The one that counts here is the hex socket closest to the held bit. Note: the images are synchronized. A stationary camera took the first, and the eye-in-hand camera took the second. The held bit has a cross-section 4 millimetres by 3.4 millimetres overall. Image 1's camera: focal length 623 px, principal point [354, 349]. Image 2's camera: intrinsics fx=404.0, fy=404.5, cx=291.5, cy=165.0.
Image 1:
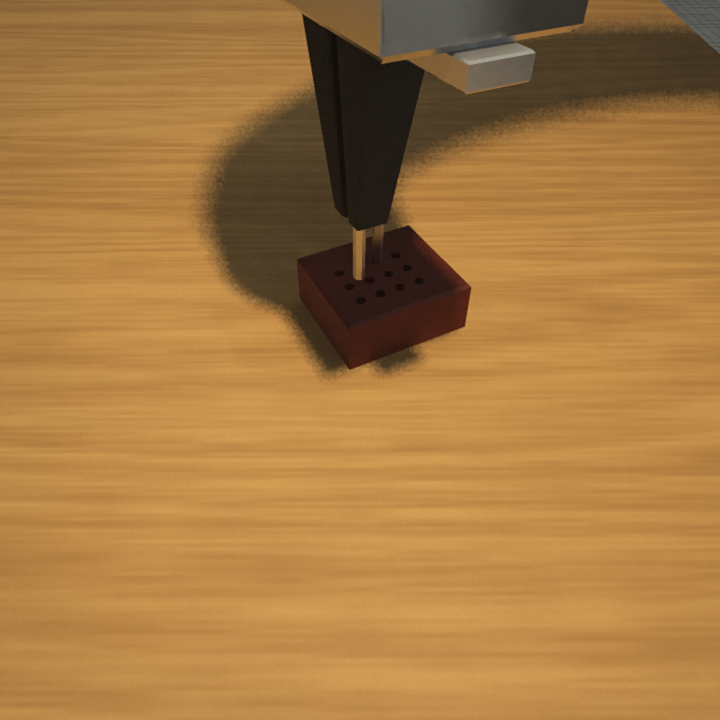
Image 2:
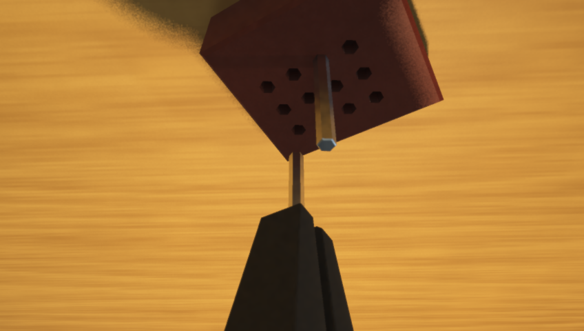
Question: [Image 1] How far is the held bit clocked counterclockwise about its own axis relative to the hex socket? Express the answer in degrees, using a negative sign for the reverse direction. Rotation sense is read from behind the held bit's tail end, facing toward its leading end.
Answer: 0
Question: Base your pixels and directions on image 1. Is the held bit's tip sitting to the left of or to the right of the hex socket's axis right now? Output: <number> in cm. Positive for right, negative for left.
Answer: -0.06
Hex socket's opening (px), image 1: [360, 300]
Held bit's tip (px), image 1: [358, 277]
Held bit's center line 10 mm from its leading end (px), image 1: [359, 252]
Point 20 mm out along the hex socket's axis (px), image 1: [360, 253]
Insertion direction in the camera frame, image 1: [0.00, 0.71, 0.71]
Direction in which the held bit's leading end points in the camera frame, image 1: [0.00, 0.71, 0.71]
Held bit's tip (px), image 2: [296, 155]
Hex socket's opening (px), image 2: [298, 129]
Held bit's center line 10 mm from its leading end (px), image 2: [296, 183]
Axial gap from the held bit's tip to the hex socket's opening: 1.05 cm
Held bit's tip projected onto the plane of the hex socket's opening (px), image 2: [296, 130]
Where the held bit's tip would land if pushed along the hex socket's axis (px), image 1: [358, 300]
